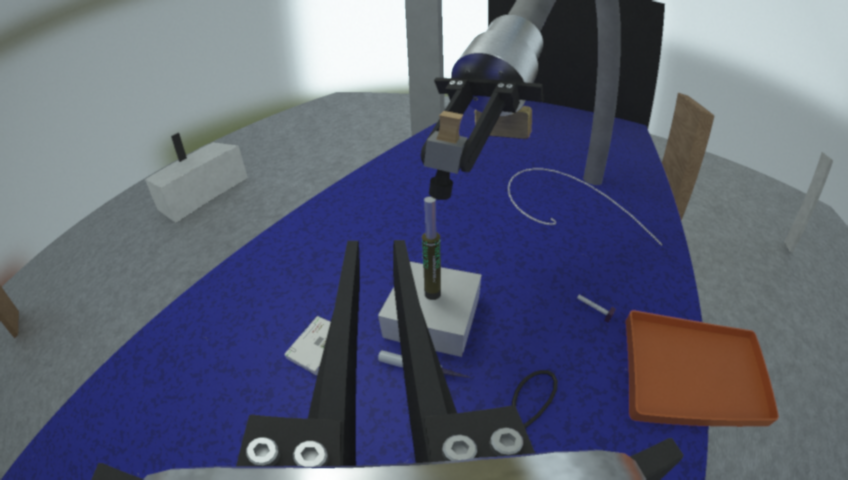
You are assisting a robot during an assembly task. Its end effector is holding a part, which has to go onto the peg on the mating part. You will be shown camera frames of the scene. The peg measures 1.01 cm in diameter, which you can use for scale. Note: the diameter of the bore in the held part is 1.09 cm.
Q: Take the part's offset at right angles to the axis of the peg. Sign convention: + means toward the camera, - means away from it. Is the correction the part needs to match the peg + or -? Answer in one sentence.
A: The correction is -.

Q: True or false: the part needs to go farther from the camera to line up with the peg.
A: True

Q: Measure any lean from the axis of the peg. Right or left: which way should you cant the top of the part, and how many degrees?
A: Left, 8 degrees

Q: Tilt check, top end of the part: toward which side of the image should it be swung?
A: Left
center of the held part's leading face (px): (439, 194)
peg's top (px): (429, 199)
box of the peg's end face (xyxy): [424, 196, 435, 202]
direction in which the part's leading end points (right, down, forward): [-0.10, 0.79, 0.61]
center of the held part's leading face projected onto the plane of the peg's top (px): (439, 202)
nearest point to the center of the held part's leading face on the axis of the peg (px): (429, 191)
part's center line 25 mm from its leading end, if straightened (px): (439, 167)
